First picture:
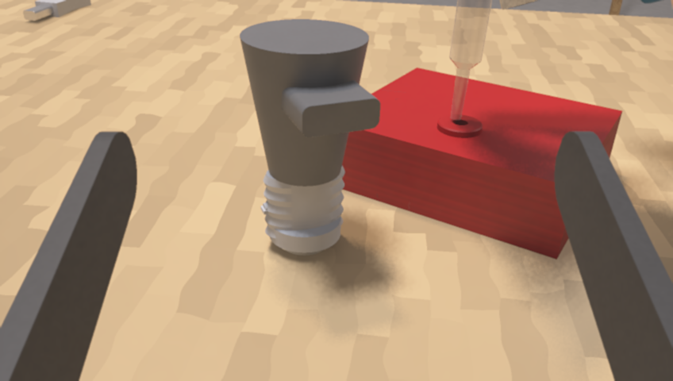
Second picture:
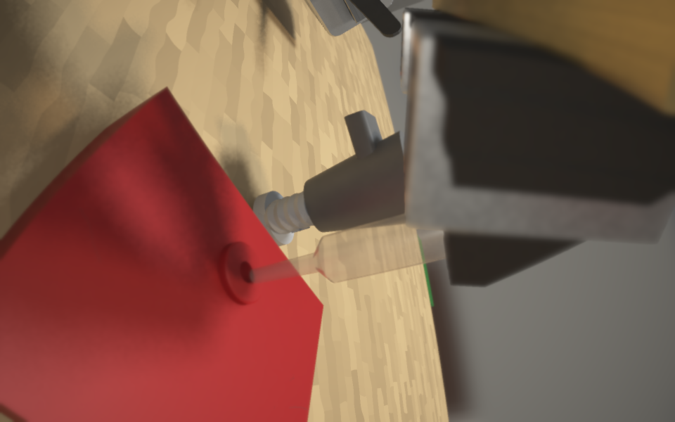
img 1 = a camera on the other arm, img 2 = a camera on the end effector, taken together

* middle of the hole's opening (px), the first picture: (460, 122)
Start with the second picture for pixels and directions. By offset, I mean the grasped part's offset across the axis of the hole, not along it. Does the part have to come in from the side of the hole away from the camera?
Yes
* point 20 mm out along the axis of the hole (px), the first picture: (467, 64)
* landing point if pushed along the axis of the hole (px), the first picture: (455, 121)
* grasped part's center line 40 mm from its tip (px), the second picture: (418, 237)
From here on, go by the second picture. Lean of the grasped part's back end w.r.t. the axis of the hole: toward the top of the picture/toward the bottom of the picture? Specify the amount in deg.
down, 1°
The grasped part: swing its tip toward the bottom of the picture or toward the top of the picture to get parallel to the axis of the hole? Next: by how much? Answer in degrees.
down, 1°
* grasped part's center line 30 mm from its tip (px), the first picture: (470, 29)
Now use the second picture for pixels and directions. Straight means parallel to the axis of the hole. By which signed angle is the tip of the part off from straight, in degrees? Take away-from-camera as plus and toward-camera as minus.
+2°
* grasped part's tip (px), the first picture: (455, 118)
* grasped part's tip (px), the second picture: (254, 276)
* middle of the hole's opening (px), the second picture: (246, 272)
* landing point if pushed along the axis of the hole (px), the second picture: (250, 277)
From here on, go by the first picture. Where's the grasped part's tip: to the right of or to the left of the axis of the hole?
left
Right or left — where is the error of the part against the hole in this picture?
Left
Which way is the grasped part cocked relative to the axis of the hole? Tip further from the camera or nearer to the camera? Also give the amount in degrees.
nearer, 2°
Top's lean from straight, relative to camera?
2° away from the camera.
